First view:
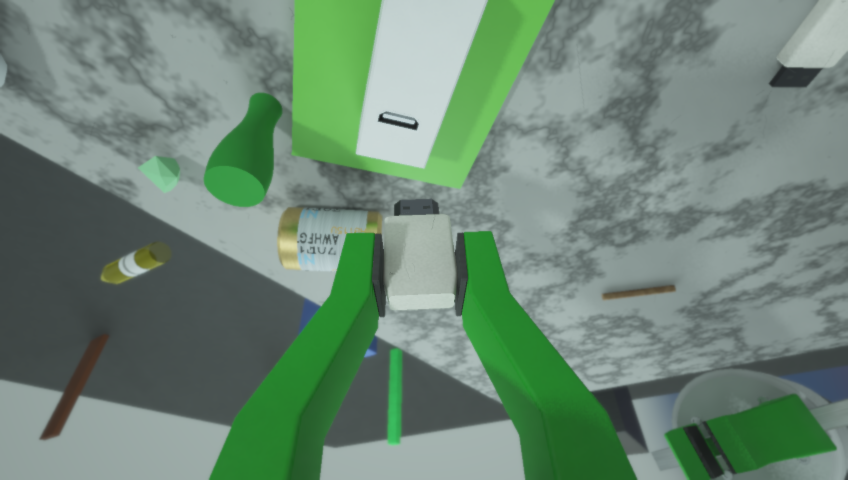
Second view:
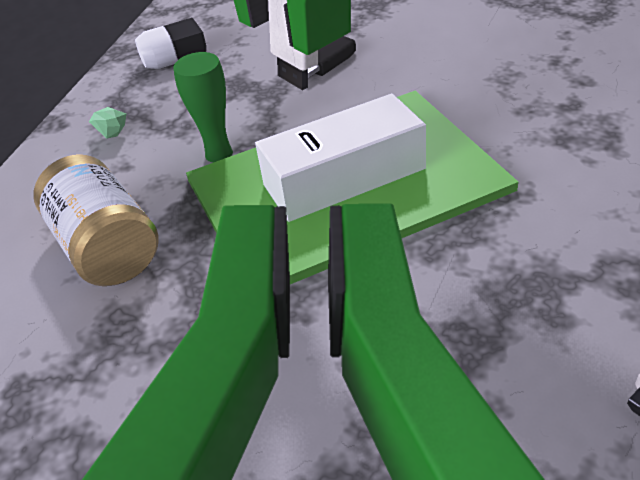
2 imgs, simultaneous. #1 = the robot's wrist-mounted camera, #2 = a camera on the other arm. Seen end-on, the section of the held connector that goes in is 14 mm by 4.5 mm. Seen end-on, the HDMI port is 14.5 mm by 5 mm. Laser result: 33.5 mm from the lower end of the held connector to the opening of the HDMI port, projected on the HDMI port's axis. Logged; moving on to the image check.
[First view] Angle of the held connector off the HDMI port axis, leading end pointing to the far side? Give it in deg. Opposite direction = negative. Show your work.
Leading end at [416, 204]
30 mm back along its center line: [420, 278]
If it were straight, that would be at [416, 285]
The difference has a component of 6.6 px to the near side
At about 2.0 px/mm, that's 6.6 / 2.0 = 3.3 mm
Its rear end leans asin(3.3 / 30) = 6° that way, so its leading end points to the far side
Final answer: 6

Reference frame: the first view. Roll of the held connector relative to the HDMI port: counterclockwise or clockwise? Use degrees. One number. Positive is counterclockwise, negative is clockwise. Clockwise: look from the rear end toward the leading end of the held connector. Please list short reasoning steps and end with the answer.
Across its leading end, its midline runs from [394, 205] to [438, 203]
Matched to the HDMI port, that would run from [394, 200] to [437, 208]
So it's rolled about 16° counterclockwise
Final answer: 16

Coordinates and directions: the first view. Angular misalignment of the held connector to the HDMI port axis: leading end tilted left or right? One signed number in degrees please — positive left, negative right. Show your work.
Leading end at [416, 204]
30 mm back along its center line: [420, 278]
If it were straight, that would be at [416, 285]
The difference has a component of 3.2 px right
At about 3.74 px/mm, that's 3.2 / 3.74 = 0.9 mm
Its rear end leans asin(0.9 / 30) = 2° that way, so its leading end points left
Final answer: 2

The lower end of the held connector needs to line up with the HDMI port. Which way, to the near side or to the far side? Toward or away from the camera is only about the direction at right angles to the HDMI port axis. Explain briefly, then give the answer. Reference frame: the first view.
The first view: leading end at [416, 204], HDMI port at [399, 120]
The second view: leading end at [294, 81], HDMI port at [310, 140]
Let g be the gap along the axis, d the offset away from the first view's camera, and s the offset to the right in the first view
s ≈ 6.0 mm
In the first view it looks 24.9 mm out along the axis: 0.57 g + 0.82 d - 0.03 s = 24.9
In the second view it looks 21.8 mm out along the axis: 0.81 g - 0.32 d - 0.49 s = 21.8
Solving: g = 33.4 mm, d = 7.3 mm
Final answer: Near side
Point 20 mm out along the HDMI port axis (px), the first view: [397, 157]
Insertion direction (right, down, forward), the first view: [-0.02, -0.80, 0.60]
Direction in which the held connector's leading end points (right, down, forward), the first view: [-0.05, -0.73, 0.68]
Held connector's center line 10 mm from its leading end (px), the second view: [293, 56]
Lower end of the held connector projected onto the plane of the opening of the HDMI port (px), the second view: [305, 155]
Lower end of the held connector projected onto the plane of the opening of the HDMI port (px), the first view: [415, 137]
